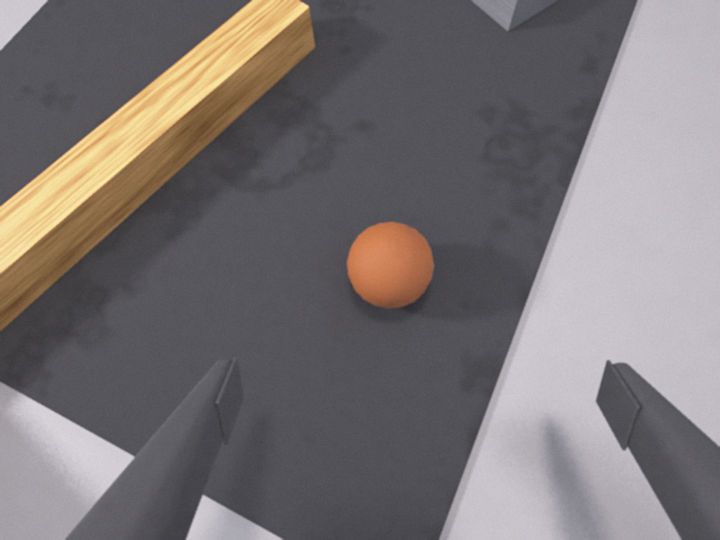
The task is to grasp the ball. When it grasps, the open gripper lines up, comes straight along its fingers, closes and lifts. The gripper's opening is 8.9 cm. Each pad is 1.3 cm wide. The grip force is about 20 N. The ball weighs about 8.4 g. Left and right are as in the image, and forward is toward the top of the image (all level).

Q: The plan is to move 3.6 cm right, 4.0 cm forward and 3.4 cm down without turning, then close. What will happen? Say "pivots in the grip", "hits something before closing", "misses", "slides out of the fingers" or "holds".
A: hits something before closing

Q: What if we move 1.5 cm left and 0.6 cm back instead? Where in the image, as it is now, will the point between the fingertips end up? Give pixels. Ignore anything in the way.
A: (359, 404)

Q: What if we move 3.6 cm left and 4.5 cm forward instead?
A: (284, 219)

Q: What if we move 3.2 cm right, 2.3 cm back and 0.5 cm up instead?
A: (569, 479)

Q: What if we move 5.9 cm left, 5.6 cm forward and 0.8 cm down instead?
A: (216, 203)

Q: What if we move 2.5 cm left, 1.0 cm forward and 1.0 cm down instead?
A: (321, 351)

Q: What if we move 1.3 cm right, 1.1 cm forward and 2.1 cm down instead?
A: (455, 354)

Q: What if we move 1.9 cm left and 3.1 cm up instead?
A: (329, 352)
